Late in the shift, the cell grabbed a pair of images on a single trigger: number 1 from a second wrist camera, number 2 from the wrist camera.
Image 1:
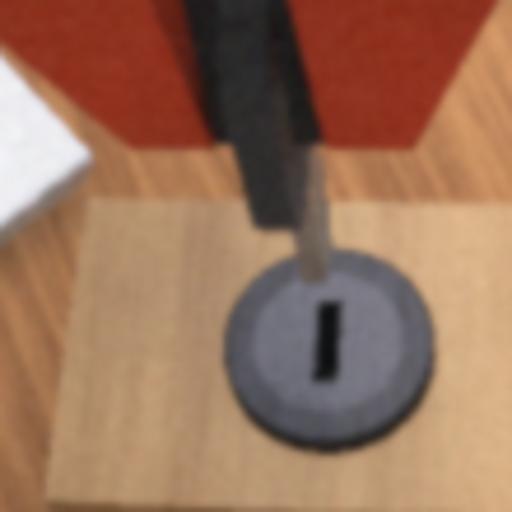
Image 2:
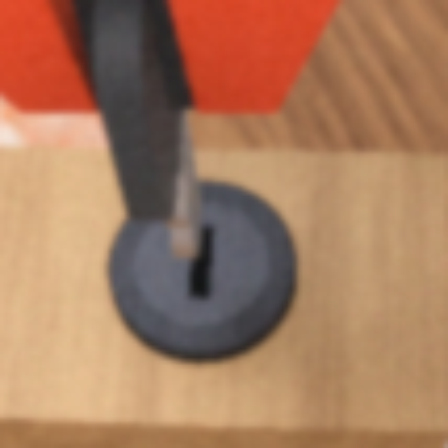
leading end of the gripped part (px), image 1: (319, 258)
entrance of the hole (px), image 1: (328, 340)
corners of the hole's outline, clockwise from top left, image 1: (318, 300), (343, 300), (338, 382), (312, 381)
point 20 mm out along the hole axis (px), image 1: (307, 234)
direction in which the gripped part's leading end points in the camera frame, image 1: [-0.01, 0.46, 0.89]
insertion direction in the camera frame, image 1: [-0.01, 0.46, 0.89]
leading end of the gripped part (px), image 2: (189, 238)
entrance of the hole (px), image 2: (201, 262)
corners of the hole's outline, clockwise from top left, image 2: (192, 226), (215, 226), (210, 299), (187, 298)
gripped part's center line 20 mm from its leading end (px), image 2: (168, 128)
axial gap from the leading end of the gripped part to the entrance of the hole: 10.8 mm
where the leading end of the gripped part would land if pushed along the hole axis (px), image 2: (199, 287)
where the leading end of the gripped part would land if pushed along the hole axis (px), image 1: (330, 313)

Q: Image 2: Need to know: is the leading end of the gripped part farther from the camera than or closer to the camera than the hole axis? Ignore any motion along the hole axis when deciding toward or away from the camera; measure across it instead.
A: closer

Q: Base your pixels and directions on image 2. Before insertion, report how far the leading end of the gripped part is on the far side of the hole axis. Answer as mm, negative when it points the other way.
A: -2.7
